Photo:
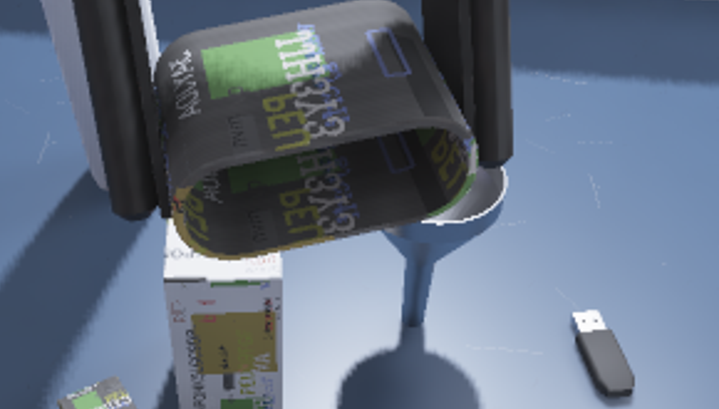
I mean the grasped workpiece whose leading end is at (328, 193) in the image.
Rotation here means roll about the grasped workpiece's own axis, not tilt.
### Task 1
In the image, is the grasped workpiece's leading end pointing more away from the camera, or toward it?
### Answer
Toward
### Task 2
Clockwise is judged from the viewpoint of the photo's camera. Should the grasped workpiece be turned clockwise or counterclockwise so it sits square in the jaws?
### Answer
Clockwise
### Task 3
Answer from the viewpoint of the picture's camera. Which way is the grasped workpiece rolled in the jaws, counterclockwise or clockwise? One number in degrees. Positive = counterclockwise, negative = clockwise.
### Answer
5
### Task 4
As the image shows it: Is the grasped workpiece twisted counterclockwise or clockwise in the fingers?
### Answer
Counterclockwise
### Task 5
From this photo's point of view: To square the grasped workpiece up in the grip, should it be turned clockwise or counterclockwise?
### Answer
Clockwise
